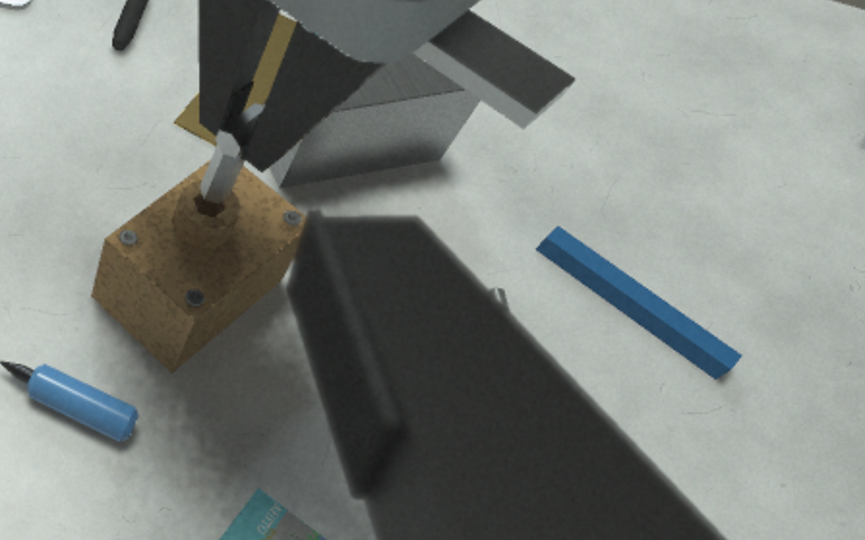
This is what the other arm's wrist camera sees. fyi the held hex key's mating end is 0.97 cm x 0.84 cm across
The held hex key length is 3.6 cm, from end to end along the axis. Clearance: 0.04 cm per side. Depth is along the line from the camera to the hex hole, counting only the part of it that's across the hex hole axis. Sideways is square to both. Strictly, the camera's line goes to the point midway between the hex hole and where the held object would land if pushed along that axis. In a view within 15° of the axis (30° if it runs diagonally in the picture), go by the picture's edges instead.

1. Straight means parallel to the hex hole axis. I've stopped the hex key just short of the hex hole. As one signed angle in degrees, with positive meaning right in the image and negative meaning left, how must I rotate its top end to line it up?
-2°
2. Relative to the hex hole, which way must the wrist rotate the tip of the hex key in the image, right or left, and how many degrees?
Right, 2 degrees
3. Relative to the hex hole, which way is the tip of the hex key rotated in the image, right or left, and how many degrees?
Left, 2 degrees
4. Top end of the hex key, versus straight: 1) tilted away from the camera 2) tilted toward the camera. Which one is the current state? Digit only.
2
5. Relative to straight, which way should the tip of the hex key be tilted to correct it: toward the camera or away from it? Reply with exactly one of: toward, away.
toward
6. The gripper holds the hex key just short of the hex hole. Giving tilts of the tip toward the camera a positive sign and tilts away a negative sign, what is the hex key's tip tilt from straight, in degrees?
-3°
